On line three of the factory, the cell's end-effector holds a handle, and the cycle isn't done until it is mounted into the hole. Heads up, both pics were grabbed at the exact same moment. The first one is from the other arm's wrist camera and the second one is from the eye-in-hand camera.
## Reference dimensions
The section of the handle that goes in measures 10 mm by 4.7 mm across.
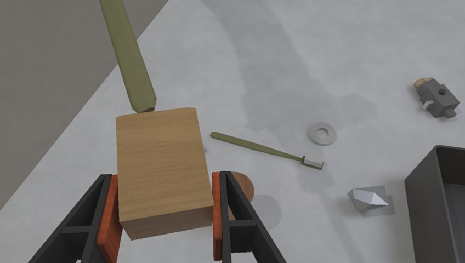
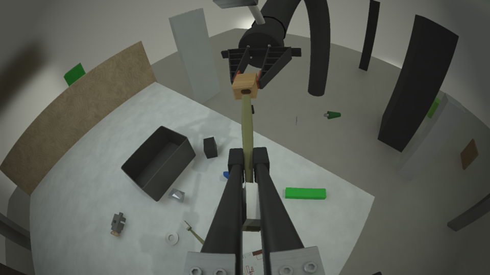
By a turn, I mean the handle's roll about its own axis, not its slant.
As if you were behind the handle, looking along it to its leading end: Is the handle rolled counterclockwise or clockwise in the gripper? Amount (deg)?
clockwise, 14°
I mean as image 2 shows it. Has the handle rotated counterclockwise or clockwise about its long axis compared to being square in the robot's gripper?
clockwise
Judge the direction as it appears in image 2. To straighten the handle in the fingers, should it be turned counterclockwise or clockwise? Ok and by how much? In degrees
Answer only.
counterclockwise, 14°
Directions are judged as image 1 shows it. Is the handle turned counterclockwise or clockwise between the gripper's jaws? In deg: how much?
counterclockwise, 14°
